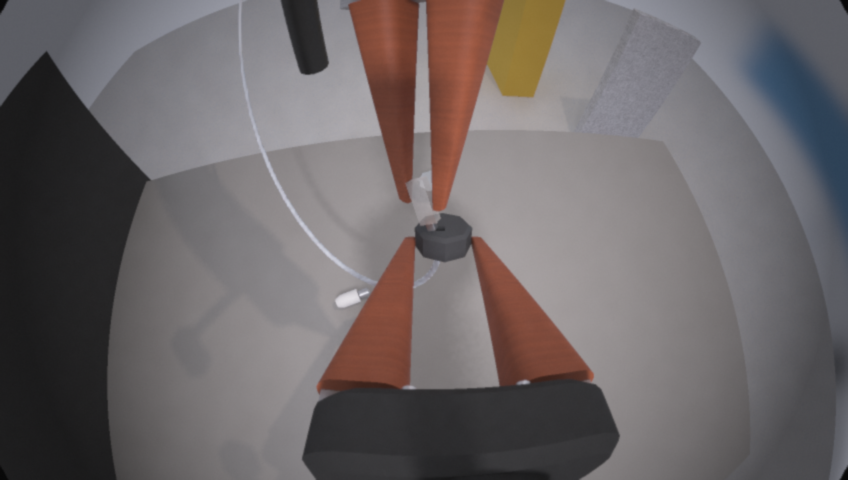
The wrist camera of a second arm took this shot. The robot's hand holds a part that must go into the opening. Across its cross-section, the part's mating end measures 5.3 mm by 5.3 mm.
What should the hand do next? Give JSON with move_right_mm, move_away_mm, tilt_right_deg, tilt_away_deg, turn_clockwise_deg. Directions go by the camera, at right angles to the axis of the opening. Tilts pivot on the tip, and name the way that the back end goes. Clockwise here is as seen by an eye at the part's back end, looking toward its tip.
{"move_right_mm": 4.3, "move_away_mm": 3.1, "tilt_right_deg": 18, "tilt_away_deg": -9, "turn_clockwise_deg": -21}
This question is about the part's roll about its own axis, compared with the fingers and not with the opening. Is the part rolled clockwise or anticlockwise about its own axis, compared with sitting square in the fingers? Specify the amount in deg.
Unclear from this view: somewhere between 31 degrees clockwise and 22 degrees anticlockwise. A closer look or another angle would help.
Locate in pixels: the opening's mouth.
(439, 228)
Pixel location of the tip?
(432, 229)
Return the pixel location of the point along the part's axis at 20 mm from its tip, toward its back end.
(422, 199)
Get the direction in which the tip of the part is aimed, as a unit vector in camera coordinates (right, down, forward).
[0.31, 0.87, 0.38]
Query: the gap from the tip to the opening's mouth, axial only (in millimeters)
1.1
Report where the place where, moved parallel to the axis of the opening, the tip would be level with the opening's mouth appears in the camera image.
(432, 230)
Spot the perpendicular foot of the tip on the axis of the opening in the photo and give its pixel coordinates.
(440, 226)
